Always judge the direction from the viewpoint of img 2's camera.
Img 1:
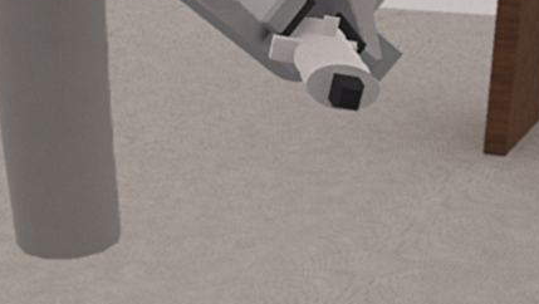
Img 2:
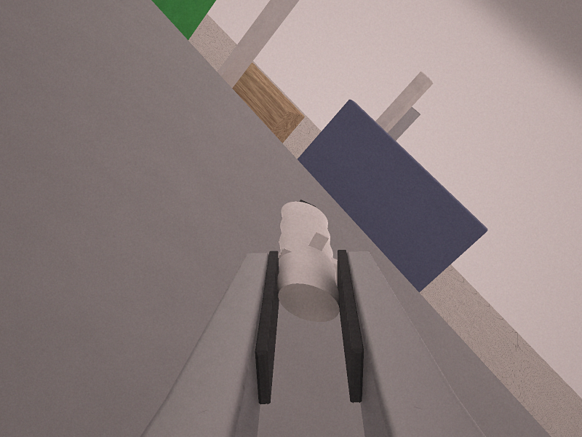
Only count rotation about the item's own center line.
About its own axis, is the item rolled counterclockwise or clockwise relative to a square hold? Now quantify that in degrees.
Clockwise, 28°
